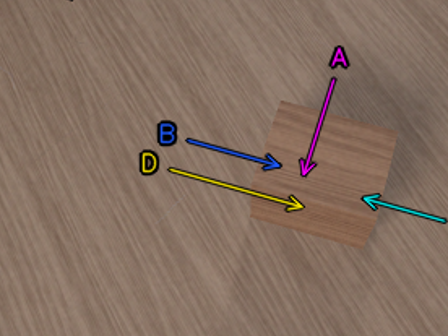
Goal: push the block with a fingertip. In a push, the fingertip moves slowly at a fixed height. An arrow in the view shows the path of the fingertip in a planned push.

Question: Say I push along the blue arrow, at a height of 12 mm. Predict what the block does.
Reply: It slides along with almost no turn.
